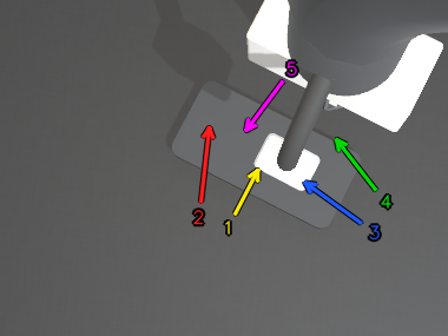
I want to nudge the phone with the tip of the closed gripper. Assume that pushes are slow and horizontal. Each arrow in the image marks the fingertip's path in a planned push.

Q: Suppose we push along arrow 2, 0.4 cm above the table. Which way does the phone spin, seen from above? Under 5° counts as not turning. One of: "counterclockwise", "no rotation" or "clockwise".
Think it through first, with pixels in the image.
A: The push goes from (201, 201) to (209, 127).
In the image, it goes mostly up.
The center of mass is at (265, 154).
The push's line passes left of the center of mass.
Pushing up, left of the center of mass, turns it clockwise.
Answer: clockwise
